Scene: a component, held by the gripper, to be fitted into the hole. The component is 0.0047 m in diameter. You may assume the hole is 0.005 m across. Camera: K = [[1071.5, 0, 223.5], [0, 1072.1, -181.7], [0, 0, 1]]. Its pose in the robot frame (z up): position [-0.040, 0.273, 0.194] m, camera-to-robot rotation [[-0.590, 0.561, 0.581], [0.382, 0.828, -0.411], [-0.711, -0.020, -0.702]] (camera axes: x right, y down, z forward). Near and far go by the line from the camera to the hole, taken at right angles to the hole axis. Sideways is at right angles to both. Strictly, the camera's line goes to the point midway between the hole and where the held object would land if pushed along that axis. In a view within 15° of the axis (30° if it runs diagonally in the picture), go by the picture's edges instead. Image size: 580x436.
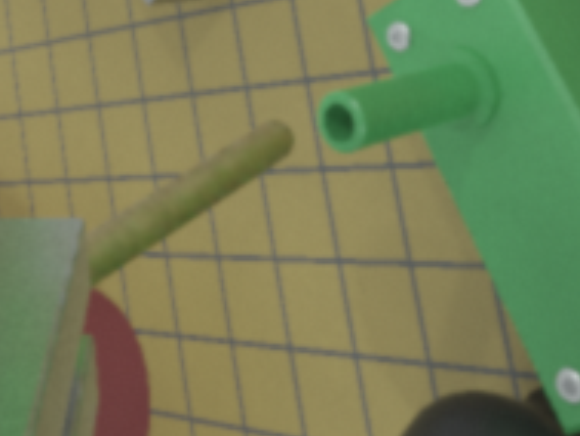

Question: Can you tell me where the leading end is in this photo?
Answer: x=287, y=132
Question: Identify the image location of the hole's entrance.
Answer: x=338, y=122
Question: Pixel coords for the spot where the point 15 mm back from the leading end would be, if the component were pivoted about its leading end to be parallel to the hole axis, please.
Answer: x=194, y=158
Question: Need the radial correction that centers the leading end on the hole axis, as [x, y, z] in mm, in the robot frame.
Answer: [0.5, 0.5, 0.0]
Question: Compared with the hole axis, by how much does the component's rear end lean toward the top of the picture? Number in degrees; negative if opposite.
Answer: -13
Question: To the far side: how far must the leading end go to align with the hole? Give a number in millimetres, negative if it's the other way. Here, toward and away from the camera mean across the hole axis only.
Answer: 0.4
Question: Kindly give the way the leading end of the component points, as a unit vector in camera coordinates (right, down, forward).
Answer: [0.70, -0.23, 0.68]
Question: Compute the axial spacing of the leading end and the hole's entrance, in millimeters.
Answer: 9.8
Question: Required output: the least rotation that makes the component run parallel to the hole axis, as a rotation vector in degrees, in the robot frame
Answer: [12, -9, 0]
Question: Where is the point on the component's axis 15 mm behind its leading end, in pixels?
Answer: x=196, y=191
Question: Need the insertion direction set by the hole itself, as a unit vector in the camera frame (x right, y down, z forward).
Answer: [0.71, 0.02, 0.70]
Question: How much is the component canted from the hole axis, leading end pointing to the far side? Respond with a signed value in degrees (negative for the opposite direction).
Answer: -6
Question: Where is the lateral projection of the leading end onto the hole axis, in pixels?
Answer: x=286, y=137
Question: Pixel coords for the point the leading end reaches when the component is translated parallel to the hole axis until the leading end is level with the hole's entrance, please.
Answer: x=339, y=117
